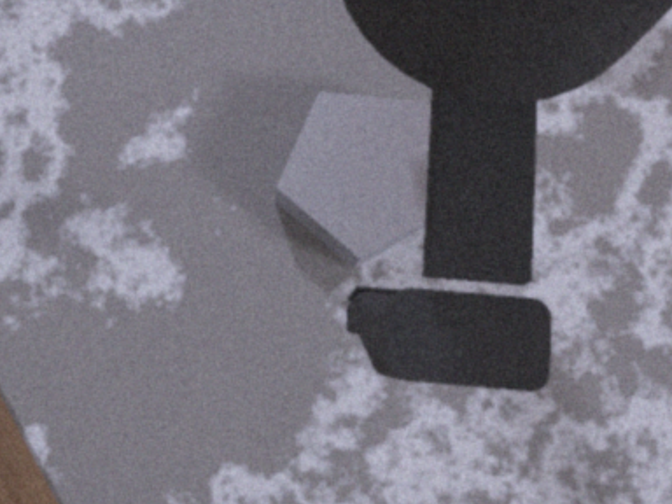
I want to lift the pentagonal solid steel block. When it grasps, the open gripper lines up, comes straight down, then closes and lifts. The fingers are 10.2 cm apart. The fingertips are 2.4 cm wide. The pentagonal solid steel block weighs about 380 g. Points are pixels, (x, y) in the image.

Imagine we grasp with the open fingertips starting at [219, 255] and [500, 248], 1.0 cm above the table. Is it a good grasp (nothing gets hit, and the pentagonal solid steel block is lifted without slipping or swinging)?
No
